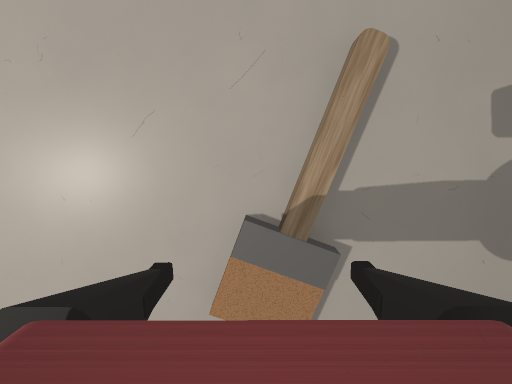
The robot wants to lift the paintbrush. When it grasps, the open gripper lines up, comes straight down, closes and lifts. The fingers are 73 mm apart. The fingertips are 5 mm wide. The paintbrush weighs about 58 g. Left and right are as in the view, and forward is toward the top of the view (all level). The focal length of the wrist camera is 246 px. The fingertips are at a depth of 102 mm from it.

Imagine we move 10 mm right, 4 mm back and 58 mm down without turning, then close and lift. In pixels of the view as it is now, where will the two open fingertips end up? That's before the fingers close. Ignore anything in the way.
(220, 233) and (333, 232)

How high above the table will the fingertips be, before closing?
9 mm

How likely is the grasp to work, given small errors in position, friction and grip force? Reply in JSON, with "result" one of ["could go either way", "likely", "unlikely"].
{"result": "likely"}

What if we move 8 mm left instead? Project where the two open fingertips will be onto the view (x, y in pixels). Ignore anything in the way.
(155, 270) and (331, 269)

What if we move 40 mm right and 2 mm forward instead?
(269, 268) and (448, 267)
